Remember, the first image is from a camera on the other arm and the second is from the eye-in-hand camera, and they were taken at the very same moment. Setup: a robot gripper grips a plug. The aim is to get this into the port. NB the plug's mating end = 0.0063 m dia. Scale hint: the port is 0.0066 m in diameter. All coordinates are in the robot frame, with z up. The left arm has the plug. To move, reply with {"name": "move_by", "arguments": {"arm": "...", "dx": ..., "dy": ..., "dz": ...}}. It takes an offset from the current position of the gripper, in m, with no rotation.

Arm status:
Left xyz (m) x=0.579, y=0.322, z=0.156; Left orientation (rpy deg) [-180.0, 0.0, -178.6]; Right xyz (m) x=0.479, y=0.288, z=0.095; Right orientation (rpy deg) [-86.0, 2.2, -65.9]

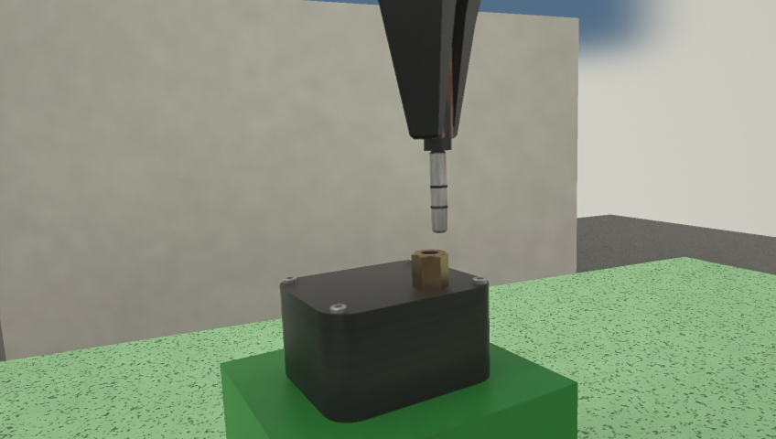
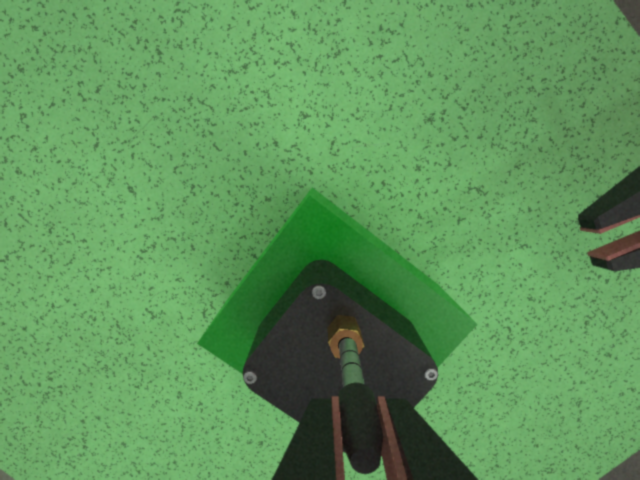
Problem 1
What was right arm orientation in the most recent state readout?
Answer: [-86.0, 2.2, -65.9]

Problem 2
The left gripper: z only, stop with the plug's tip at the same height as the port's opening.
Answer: {"name": "move_by", "arguments": {"arm": "left", "dx": 0.000, "dy": 0.000, "dz": -0.008}}
